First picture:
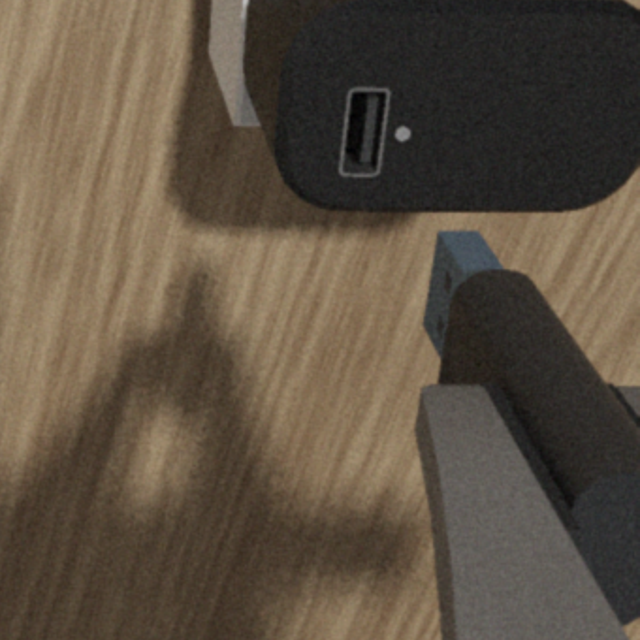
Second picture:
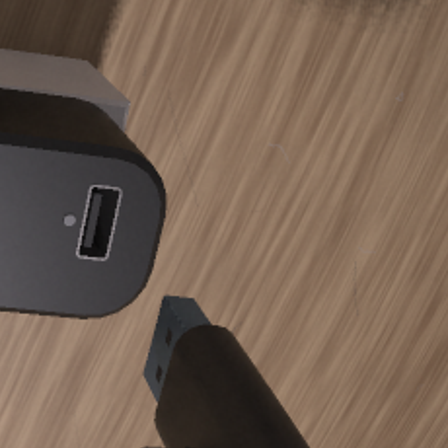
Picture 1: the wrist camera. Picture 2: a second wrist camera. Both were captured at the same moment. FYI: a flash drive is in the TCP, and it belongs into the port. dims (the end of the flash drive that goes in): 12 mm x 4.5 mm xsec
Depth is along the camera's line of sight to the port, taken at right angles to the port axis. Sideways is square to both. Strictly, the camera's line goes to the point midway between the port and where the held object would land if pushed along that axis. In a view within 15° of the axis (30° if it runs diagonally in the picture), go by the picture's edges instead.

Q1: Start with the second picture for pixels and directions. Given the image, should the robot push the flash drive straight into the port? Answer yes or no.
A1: Yes. It's lined up and straight, so guide it straight in.
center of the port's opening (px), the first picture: [364, 132]
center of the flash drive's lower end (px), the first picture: [449, 278]
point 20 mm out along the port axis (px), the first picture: [400, 194]
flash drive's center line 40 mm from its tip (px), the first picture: [597, 527]
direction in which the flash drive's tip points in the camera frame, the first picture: [0.01, -0.44, 0.90]
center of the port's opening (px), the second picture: [99, 223]
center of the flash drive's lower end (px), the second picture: [168, 336]
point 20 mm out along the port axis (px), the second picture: [128, 271]
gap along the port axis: 41.2 mm
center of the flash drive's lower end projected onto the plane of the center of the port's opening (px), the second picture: [99, 223]
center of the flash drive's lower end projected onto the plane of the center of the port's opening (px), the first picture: [364, 132]
